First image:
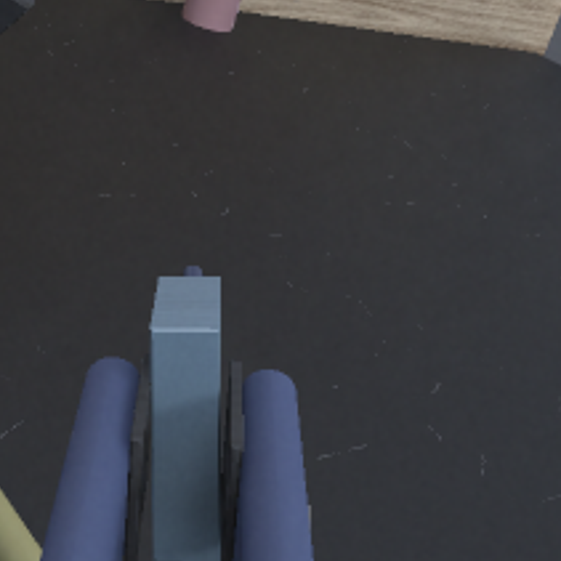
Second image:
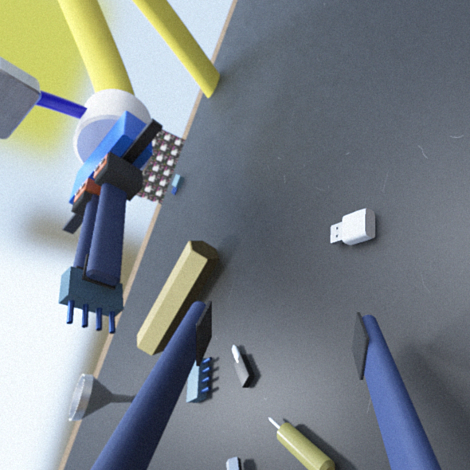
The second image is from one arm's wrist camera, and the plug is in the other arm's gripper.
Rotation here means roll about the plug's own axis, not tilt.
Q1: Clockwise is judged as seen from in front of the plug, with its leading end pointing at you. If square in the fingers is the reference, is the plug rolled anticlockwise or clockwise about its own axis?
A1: clockwise

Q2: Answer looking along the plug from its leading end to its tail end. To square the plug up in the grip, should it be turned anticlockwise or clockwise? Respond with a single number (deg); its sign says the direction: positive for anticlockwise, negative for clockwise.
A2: 4.2

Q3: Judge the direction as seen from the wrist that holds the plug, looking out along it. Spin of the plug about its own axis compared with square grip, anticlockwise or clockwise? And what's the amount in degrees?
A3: anticlockwise, 4.2°
